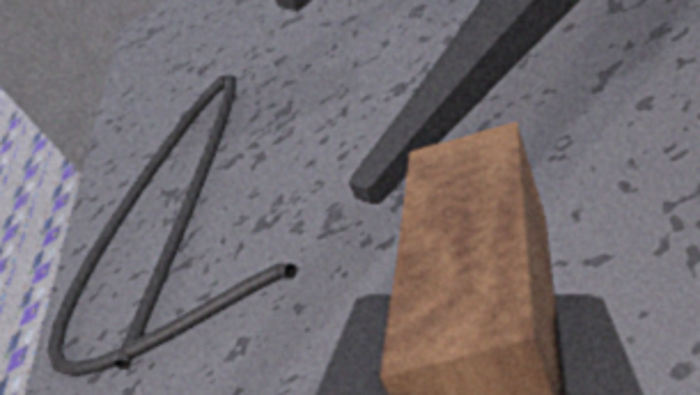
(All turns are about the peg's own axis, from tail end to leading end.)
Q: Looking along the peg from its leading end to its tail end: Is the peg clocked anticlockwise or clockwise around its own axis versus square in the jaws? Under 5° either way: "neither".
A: clockwise

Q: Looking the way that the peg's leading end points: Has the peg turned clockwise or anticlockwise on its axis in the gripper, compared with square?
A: anticlockwise
